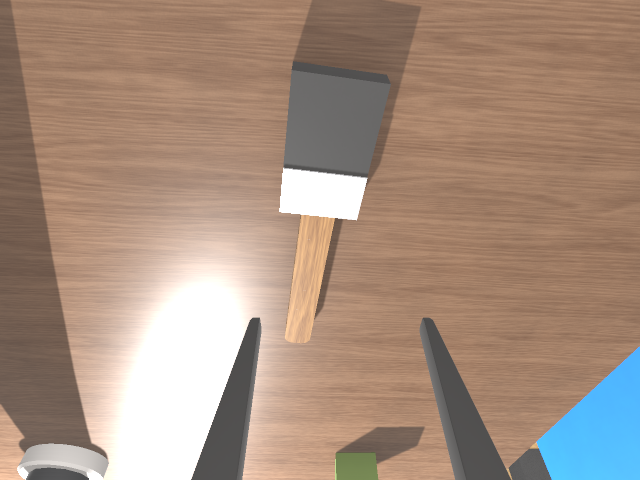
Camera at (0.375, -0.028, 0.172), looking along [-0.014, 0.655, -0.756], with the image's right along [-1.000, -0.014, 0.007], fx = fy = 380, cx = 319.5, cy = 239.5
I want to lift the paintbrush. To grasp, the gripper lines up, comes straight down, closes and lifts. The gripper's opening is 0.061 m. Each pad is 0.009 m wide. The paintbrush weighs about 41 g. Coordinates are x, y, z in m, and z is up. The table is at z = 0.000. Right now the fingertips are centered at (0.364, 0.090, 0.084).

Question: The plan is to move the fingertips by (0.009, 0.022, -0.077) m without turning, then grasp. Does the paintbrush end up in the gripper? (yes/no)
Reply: yes
